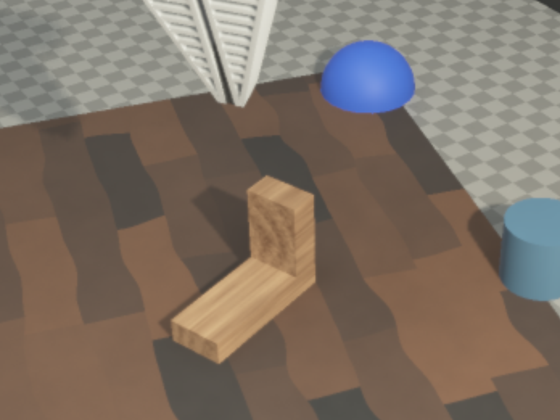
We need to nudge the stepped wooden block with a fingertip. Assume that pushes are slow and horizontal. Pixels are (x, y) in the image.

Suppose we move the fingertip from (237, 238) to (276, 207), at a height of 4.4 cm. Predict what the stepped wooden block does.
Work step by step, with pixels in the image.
In the image, it goes mostly right.
The center of mass is at (259, 270). Projected to the push's height, it's at (257, 223).
The push's line passes through the center of mass.
Pushing right, through the center of mass, slides it with almost no turn.
Answer: It slides along with almost no turn.
